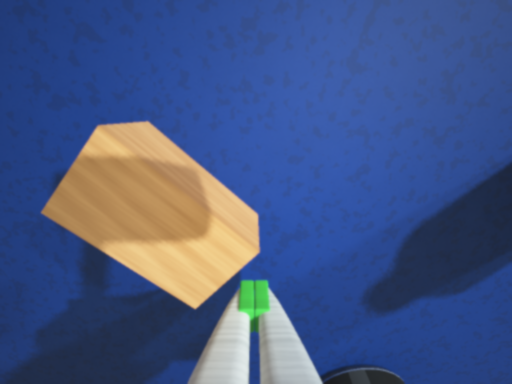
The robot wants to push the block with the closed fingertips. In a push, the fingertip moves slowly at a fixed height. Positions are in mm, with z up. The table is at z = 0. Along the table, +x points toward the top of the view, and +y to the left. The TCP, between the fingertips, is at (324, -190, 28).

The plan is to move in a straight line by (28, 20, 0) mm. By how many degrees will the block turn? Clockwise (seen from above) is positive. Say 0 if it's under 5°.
-6
